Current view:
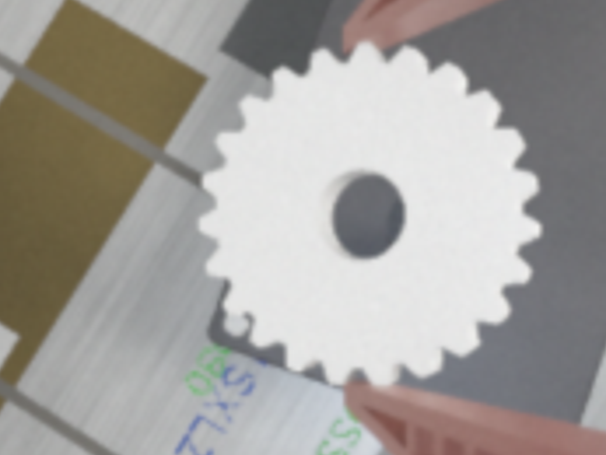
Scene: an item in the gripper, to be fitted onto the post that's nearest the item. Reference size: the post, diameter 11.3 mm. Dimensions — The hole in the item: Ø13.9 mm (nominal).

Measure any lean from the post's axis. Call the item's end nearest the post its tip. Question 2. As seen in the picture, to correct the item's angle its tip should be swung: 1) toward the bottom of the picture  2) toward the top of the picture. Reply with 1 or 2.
1
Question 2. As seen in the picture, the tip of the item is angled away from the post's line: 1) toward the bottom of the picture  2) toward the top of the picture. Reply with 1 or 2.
2
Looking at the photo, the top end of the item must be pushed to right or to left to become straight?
right
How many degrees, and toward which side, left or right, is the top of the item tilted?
10 degrees, left
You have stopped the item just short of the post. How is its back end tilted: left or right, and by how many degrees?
Left, 10°
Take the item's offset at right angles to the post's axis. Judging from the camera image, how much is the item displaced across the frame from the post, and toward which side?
7.6 mm toward the left
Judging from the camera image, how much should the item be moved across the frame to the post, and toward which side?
7.6 mm toward the right
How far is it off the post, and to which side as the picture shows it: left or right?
7.6 mm to the left
